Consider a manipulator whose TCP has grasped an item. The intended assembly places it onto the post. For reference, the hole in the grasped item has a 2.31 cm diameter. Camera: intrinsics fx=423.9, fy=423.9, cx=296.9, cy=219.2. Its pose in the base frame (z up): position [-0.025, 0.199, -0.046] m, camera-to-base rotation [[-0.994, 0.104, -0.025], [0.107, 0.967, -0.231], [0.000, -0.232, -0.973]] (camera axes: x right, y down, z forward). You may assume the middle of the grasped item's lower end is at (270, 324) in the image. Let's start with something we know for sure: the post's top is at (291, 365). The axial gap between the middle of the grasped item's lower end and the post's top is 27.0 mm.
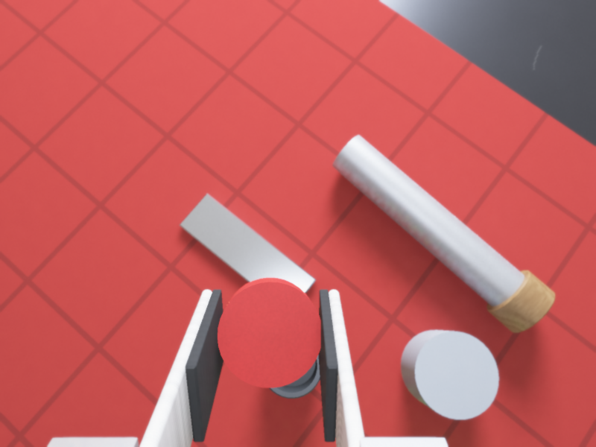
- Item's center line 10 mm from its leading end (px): (270, 332)
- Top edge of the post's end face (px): (291, 334)
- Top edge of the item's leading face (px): (270, 277)
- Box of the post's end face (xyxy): [261, 334, 321, 397]
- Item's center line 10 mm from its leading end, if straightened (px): (267, 324)
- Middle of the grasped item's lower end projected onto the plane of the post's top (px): (274, 323)
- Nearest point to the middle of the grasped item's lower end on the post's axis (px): (290, 375)
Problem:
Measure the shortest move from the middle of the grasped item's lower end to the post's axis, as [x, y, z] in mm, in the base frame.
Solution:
[-4.5, 14.6, 0.0]
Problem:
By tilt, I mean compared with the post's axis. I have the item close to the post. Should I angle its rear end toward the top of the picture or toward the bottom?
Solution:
Top
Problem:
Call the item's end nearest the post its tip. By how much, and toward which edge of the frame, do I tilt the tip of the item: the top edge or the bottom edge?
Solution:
11° toward the bottom edge
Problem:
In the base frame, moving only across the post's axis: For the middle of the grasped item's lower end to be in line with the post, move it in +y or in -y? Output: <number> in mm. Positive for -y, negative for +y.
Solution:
-15
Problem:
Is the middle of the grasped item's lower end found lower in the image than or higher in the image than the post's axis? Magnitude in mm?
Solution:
14 mm higher
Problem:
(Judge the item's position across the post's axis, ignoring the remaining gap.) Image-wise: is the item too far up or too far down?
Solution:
Too far up
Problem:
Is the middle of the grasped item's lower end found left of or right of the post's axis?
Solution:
Left
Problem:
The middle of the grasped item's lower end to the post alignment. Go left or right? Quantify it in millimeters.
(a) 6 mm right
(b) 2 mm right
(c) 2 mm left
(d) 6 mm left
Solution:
a
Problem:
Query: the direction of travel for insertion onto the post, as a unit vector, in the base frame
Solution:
[0.00, 0.00, -1.00]
